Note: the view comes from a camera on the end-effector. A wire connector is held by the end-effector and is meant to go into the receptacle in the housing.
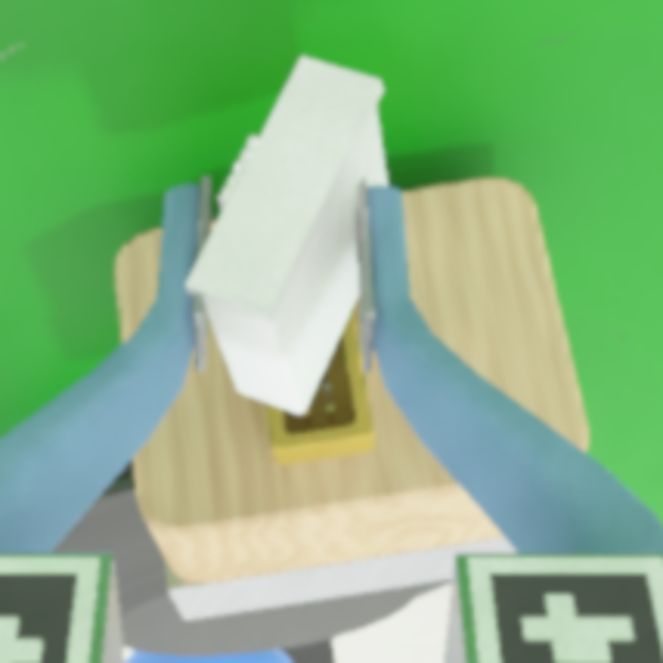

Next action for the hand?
Tilt the wire connector's back end 3° right, pivoting on its leading end. Roll it 32° counterclockwise, as seen from its back end. Shift the wire connector 0.2 cm left and 0.5 cm farther from the camera. Then guide it straight in.
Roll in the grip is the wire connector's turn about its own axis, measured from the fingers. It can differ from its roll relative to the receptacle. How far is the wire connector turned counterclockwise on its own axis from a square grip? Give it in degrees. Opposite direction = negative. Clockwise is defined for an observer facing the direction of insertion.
-24
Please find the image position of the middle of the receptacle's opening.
(305, 329)
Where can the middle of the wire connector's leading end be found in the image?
(316, 302)
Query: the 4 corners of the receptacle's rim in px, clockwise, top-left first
(256, 240), (325, 229), (358, 424), (284, 436)
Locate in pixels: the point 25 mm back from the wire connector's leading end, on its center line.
(289, 195)
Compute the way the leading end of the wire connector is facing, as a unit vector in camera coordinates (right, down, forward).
[0.13, 0.46, 0.88]
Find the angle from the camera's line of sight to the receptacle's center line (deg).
24°
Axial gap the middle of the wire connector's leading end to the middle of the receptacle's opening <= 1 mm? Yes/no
no
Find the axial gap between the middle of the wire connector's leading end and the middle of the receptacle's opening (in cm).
1.9 cm
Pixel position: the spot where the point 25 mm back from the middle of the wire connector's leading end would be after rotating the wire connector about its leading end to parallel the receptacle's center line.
(301, 200)
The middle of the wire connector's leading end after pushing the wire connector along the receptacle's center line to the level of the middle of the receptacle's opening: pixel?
(325, 366)
